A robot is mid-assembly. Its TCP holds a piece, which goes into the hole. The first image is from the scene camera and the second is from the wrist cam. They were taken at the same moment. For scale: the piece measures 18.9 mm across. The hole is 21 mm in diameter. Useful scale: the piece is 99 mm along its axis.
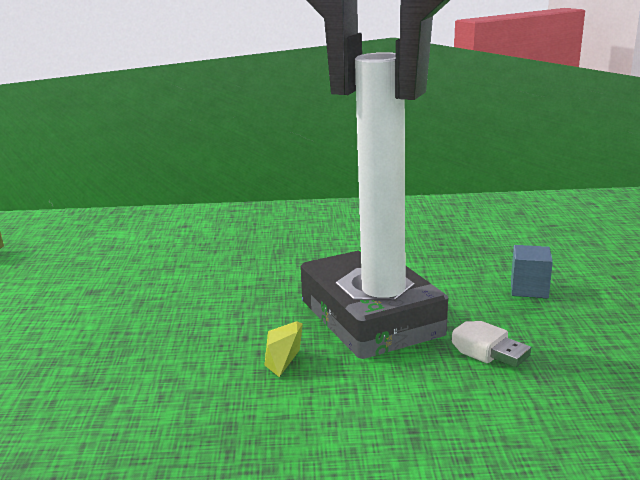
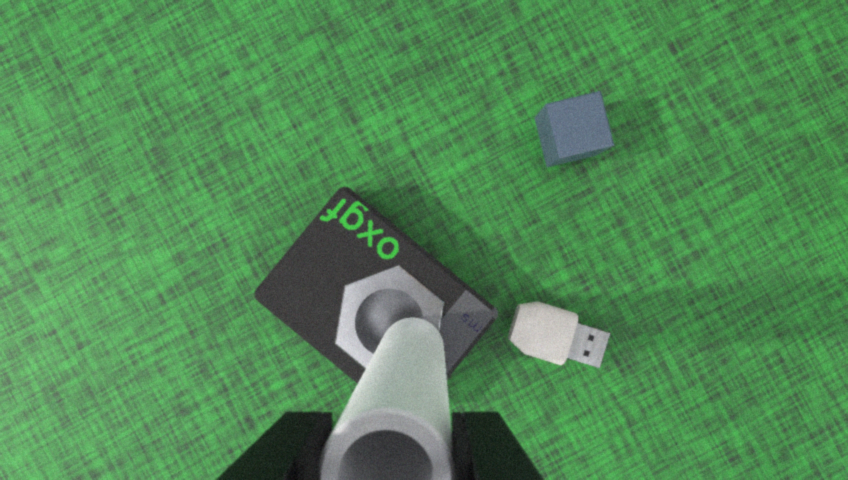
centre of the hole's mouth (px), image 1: x=374, y=282
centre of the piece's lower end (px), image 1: x=383, y=287
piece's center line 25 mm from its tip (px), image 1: x=382, y=235
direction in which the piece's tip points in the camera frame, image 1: [0.05, 0.91, 0.41]
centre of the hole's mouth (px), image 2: x=389, y=323
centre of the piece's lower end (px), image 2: x=412, y=349
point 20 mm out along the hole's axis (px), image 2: x=385, y=331
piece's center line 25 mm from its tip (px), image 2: x=408, y=366
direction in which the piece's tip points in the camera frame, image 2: [0.02, 0.00, 1.00]
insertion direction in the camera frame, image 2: [0.00, 0.02, 1.00]
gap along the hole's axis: 2 mm
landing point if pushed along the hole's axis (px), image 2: x=412, y=347
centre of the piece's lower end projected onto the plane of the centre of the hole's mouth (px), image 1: x=383, y=292

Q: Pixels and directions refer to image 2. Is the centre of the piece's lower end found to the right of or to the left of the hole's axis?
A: right

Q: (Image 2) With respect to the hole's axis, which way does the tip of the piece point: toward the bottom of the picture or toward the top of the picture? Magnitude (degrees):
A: 1.1° up

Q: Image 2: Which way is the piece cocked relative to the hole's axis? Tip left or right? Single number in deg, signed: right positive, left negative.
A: +1.0

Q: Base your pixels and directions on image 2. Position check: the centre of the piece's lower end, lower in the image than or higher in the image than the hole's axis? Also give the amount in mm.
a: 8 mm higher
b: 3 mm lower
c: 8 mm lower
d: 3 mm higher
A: c

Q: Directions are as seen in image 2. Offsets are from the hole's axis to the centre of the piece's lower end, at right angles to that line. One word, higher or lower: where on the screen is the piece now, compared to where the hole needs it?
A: lower

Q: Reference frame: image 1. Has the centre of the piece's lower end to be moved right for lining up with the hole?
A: no
